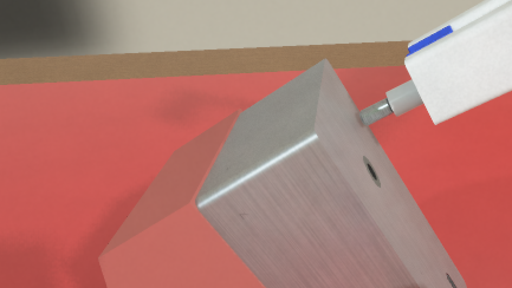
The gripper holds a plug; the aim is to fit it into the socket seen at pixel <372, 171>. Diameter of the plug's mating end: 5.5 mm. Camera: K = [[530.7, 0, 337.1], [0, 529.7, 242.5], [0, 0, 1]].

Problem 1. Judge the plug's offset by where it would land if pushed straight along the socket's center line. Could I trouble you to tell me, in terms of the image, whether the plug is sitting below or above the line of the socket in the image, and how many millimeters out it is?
Above, 16 mm
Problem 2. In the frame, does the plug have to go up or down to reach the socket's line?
It has to go down in the frame.
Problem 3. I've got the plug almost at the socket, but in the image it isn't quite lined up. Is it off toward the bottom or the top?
top
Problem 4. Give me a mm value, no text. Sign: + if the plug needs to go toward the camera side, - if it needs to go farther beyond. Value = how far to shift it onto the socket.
22
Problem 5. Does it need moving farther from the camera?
No.
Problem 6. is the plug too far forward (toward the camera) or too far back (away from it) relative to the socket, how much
too far back, 22 mm
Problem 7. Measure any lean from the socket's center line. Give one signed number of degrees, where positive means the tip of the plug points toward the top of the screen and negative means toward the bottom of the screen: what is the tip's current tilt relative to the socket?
4
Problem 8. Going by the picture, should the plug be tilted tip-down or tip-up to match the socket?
tip-down
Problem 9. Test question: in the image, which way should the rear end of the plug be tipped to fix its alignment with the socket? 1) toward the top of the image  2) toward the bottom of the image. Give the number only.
1
